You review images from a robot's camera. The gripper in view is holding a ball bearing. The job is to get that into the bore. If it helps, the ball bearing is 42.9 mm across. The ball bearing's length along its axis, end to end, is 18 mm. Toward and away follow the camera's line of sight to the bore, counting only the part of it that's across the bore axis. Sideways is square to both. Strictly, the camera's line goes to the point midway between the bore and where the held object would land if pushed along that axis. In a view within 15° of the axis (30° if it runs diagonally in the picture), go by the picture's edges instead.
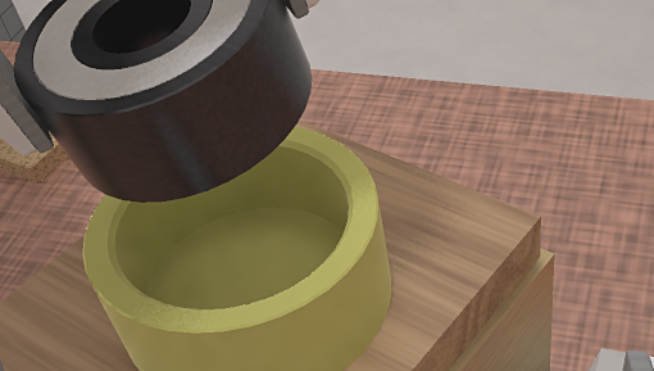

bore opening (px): (230, 216)
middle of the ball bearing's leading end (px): (192, 108)
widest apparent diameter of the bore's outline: 239 px
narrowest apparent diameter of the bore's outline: 157 px
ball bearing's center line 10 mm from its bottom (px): (166, 61)
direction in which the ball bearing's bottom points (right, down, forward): [0.22, 0.58, 0.79]
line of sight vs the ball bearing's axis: 55°
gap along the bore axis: 0.0215 m
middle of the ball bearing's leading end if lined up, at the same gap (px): (199, 123)
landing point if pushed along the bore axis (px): (223, 200)
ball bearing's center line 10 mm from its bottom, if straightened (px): (175, 58)
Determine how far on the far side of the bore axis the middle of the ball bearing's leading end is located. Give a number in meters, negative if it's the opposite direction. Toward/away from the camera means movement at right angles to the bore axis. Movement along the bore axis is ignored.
+0.0047
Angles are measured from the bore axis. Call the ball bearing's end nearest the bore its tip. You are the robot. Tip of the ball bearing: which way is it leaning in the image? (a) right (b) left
a
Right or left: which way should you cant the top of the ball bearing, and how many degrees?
Right, 9 degrees
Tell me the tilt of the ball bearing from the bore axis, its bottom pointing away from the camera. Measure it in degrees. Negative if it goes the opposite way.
+1
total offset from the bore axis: 0.0047 m
